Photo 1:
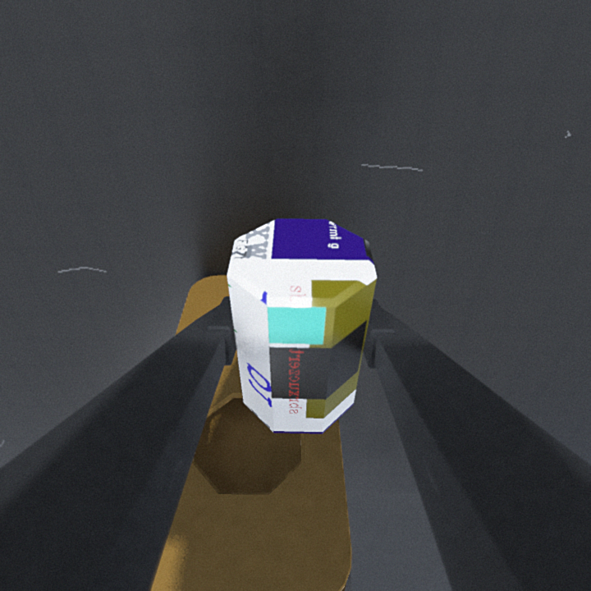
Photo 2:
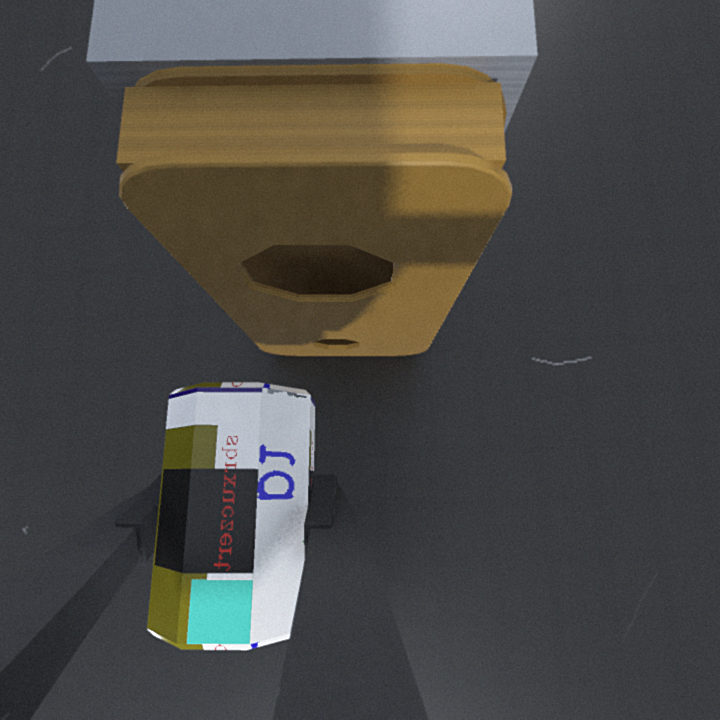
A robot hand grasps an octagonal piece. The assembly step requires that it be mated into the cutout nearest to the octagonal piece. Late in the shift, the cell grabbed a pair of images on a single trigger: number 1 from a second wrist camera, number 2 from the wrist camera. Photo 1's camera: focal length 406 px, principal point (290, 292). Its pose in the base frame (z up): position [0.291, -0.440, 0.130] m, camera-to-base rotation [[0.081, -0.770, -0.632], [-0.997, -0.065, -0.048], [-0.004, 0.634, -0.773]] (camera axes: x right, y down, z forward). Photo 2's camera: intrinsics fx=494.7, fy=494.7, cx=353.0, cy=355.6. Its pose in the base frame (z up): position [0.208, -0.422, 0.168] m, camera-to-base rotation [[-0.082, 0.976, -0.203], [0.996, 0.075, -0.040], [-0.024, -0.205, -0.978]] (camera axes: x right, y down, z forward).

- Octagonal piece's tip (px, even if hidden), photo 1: (298, 387)
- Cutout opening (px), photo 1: (249, 438)
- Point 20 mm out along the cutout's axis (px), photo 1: (245, 402)
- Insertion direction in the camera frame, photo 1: [-0.01, 0.77, 0.63]
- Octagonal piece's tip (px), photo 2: (246, 394)
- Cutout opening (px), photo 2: (319, 277)
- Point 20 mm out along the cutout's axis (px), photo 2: (317, 359)
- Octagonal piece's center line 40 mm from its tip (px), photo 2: (235, 584)
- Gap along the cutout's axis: 28.1 mm
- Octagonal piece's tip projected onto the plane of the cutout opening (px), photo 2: (252, 277)
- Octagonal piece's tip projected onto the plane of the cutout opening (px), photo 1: (296, 439)
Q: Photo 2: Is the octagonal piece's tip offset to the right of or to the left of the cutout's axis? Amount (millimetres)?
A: Left, 15.9 mm
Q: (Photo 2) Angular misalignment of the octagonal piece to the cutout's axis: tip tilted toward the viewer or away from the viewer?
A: Away
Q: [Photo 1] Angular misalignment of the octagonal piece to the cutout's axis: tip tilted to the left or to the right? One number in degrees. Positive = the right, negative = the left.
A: 0
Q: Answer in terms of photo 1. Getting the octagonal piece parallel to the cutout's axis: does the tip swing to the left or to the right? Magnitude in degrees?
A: 0°
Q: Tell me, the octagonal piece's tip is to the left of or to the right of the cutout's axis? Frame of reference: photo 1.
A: Right
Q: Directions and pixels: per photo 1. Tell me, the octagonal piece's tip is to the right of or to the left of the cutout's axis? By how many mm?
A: Right, 16.0 mm
